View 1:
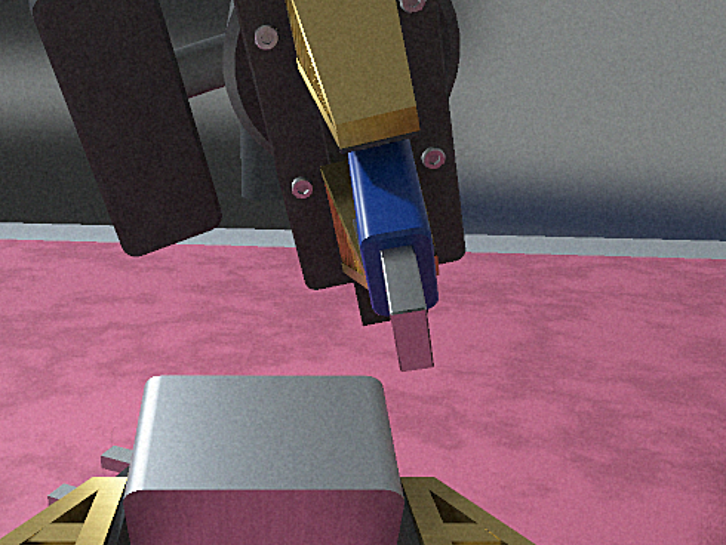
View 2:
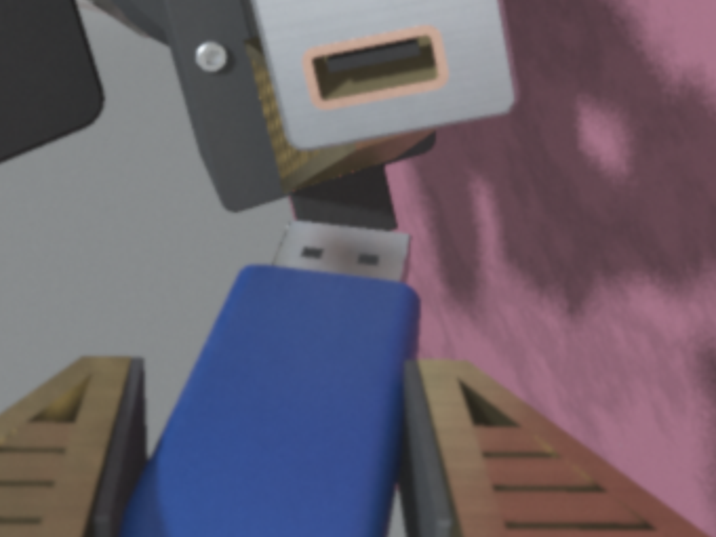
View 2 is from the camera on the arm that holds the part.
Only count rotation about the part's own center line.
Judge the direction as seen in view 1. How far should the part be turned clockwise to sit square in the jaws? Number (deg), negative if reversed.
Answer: 0
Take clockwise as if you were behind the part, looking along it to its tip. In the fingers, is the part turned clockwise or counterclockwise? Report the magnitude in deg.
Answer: 0°
